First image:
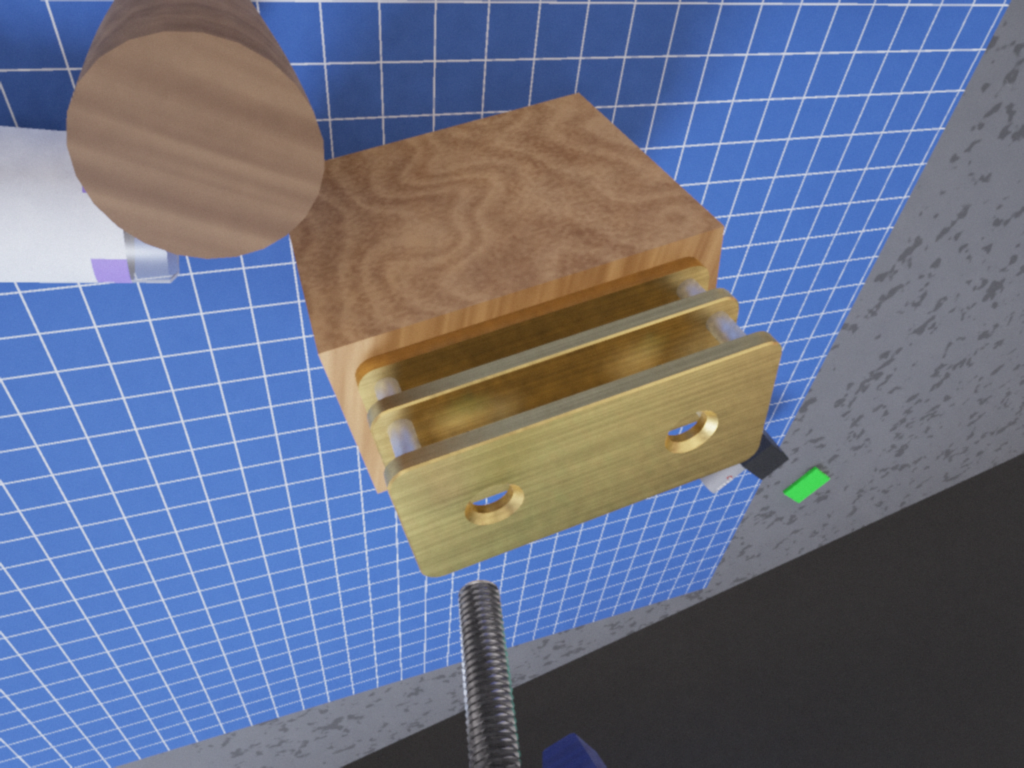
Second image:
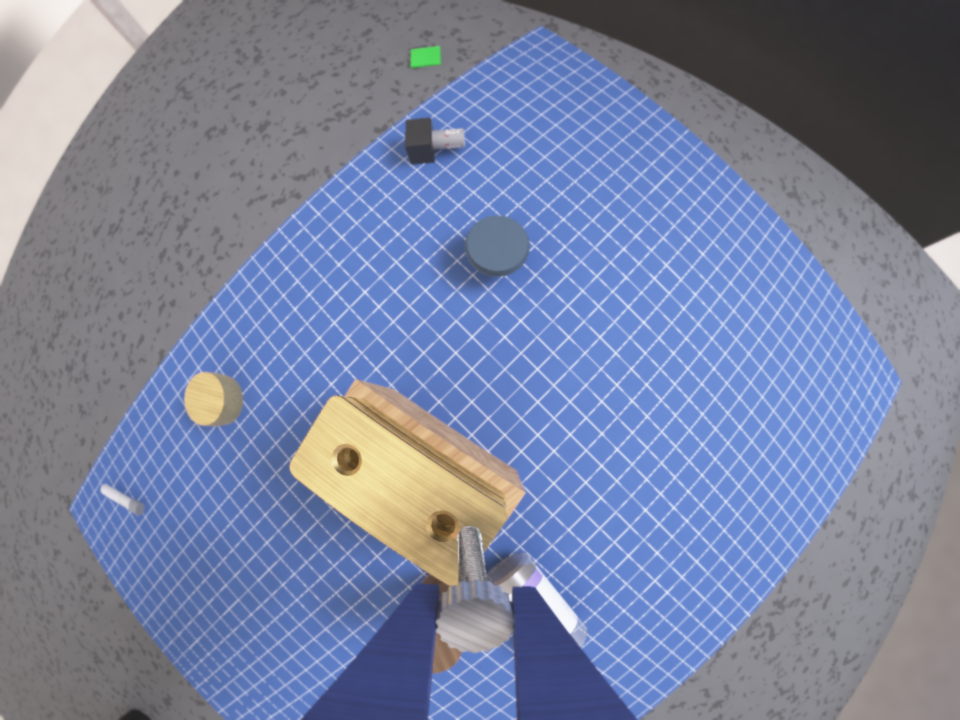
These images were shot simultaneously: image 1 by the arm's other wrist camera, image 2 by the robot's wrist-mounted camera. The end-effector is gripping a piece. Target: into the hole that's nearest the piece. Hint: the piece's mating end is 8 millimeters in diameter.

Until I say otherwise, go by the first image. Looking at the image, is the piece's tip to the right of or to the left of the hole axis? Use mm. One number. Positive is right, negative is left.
-8.8
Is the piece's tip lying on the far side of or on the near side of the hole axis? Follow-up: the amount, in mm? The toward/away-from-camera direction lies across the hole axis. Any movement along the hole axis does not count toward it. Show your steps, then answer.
The first image: leading end at (478, 592), hole at (494, 504)
The second image: leading end at (469, 535), hole at (442, 526)
Let g be the gap along the axis, d the offset away from the first image's camera, and s the offset to the right in the first image
s ≈ -8.8 mm
In the first image it looks 13.7 mm out along the axis: 0.83 g + 0.56 d + 0.02 s = 13.7
In the second image it looks -0.9 mm out along the axis: 0.28 g - 0.96 d - 0.09 s = -0.9
Solving: g = 13.0 mm, d = 5.5 mm
Final answer: Far side, 5.5 mm
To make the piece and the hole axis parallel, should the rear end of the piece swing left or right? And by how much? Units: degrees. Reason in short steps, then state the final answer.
Leading end at (478, 592)
30 mm back along its center line: (494, 756)
If it were straight, that would be at (537, 756)
The difference has a component of 38.7 px left
At about 6.59 px/mm, that's 38.7 / 6.59 = 5.9 mm
Its rear end leans asin(5.9 / 30) = 11° that way, so its leading end points right
Final answer: Right, 11°
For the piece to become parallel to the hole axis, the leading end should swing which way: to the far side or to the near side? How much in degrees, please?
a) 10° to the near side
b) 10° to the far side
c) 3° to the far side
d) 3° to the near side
a
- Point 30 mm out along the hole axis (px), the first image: (553, 645)
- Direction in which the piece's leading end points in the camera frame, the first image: [-0.12, -0.58, 0.80]
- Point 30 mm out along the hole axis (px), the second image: (431, 551)
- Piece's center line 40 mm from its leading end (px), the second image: (474, 611)
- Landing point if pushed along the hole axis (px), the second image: (471, 525)
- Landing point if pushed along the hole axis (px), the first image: (458, 536)
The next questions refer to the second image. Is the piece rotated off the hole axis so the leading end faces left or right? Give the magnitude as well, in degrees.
Left, 9°
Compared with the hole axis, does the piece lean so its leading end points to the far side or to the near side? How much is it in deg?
Near side, 12°
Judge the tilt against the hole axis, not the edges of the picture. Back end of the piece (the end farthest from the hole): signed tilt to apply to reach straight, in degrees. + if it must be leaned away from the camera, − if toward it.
-12°
